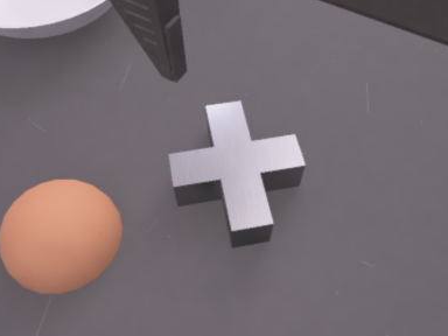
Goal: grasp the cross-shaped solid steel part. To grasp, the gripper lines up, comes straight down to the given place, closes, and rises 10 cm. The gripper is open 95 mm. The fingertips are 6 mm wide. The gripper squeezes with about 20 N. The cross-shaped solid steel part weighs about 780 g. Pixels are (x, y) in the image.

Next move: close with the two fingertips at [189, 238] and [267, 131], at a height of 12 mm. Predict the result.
It's held firmly, and lifts cleanly.
